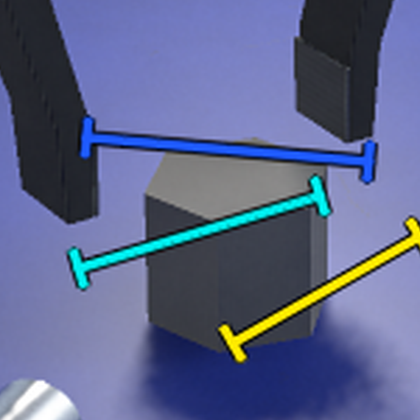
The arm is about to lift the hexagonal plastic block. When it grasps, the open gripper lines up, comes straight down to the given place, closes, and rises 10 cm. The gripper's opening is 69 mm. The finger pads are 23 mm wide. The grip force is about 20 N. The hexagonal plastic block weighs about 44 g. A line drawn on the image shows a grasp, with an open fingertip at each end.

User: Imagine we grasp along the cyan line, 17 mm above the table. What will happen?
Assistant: It's held firmly, and lifts cleanly.
